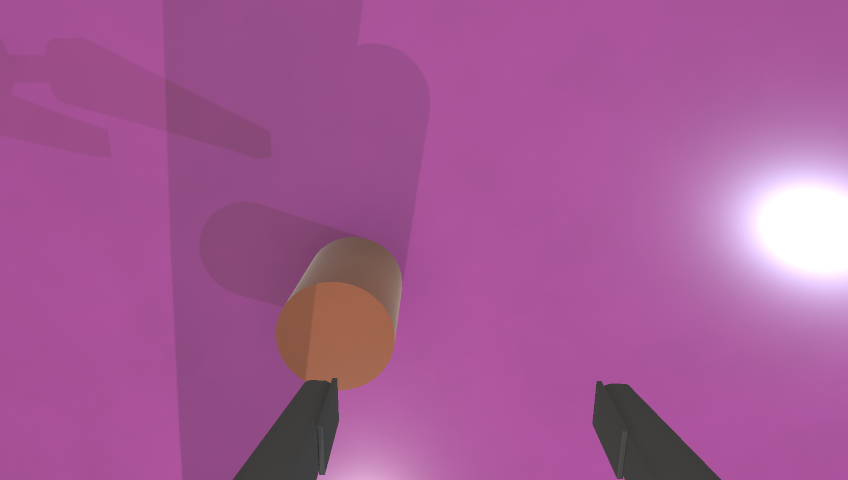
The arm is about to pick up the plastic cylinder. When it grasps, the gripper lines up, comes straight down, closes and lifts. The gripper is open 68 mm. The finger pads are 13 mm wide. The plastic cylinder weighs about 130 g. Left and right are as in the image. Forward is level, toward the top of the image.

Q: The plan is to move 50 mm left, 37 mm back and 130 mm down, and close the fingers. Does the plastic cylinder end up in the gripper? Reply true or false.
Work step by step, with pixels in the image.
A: Open fingertips: (282, 322) and (418, 324)
Their height above the table: 31 mm
Way in: clear.
The fingers overlap it by 37 mm from their tips.
Width at the pads: 50 mm
Once gripped, the pads press on it about 10° from head-on.
Weight: about 130 g
Center of mass: (346, 306), 10 mm horizontally from the middle of where it's gripped
The pads can hold that.
Answer: true
